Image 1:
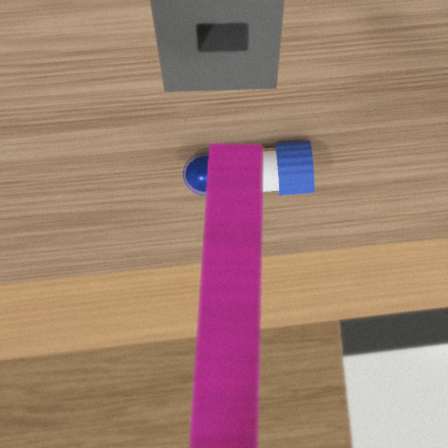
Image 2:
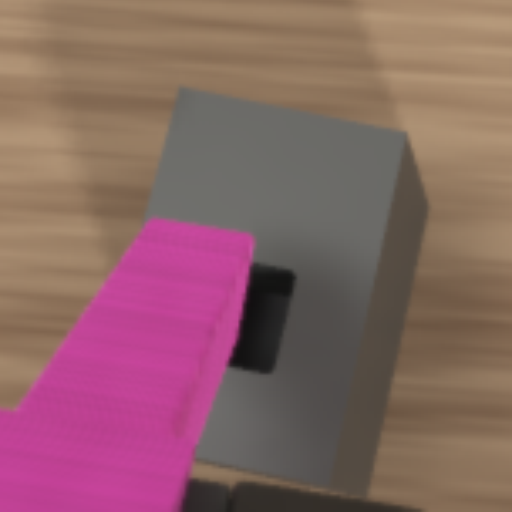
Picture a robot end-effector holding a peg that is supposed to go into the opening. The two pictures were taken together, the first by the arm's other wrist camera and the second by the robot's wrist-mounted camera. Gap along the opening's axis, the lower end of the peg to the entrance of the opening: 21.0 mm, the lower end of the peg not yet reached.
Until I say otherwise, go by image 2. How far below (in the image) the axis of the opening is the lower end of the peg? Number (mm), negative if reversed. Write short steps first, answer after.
Tip at (191, 281), opening at (236, 312)
Gap along the axis ≈ 21.0 mm
Pushed straight in, it lands at (229, 311)
Its miss has a component of 1.3 px toward the top of the picture
Scale that way ≈ 13.46 px/mm
Offset = 1.3 / 13.46 = 0.1 mm
So: -0.1

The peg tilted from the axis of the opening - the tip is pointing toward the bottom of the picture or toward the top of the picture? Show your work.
Tip at (191, 281)
30 mm back along its center line: (133, 393)
If it were straight, that would be at (117, 222)
The difference has a component of 168.8 px toward the bottom of the picture
At about 18.59 px/mm, that's 168.8 / 18.59 = 9.1 mm
Its tail end leans asin(9.1 / 30) = 18° that way, so its tip points toward the top of the picture
So: Up

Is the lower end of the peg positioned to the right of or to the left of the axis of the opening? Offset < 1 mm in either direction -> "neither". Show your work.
Tip at (191, 281), opening at (236, 312)
Gap along the axis ≈ 21.0 mm
Pushed straight in, it lands at (229, 311)
Its miss has a component of 7.6 px to the left
Scale that way ≈ 12.73 px/mm
Offset = 7.6 / 12.73 = 0.6 mm
So: neither

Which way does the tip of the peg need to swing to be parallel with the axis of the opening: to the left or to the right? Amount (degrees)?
3° right
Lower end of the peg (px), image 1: (237, 161)
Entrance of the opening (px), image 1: (222, 37)
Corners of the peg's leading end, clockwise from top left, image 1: (209, 143), (262, 144), (263, 179), (212, 178)
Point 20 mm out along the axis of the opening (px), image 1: (232, 155)
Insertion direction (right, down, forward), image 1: [-0.12, -0.95, 0.27]
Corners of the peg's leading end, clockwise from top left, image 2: (147, 216), (255, 234), (235, 346), (125, 328)
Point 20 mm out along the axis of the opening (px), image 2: (201, 284)
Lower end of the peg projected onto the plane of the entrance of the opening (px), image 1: (226, 37)

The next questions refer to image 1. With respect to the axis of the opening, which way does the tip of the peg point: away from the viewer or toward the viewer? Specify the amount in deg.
17° away

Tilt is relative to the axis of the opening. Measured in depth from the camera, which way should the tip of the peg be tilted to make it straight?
Toward the camera
